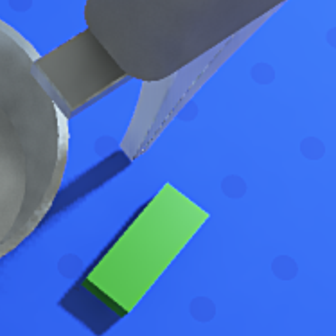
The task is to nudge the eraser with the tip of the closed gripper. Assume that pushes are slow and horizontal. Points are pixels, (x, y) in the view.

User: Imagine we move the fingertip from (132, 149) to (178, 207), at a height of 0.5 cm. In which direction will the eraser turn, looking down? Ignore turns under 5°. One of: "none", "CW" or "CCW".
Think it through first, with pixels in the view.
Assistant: In the view, it goes mostly down.
The center of mass is at (144, 250).
The push's line passes right of the center of mass.
Pushing down, right of the center of mass, turns it clockwise.
Answer: CW
